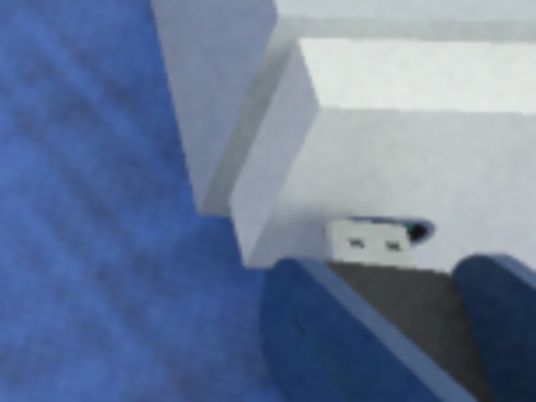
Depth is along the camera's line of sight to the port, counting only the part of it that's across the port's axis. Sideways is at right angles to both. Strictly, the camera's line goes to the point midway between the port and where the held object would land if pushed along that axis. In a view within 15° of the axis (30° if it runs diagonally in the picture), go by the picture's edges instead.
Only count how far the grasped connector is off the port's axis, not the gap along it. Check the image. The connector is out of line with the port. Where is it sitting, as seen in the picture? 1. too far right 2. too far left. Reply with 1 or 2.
2
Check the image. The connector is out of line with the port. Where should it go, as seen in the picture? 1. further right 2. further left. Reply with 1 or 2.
1
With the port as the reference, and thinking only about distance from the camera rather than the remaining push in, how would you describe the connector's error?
Closer to the camera than the target
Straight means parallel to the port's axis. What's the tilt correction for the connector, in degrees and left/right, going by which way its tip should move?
3° left
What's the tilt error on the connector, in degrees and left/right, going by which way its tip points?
3° right
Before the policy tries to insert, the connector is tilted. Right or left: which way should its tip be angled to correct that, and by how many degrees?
Left, 3 degrees
